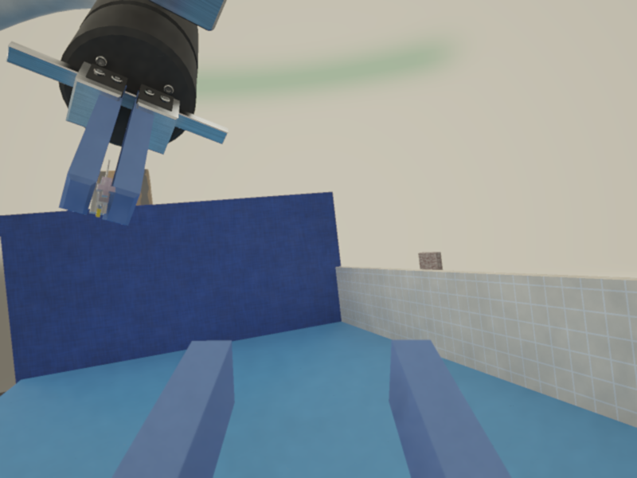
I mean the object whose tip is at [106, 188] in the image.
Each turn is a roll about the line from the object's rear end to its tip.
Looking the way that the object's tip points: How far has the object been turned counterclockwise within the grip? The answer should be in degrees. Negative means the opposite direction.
-7
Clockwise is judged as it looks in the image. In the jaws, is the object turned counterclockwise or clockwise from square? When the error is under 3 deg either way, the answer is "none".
Counterclockwise
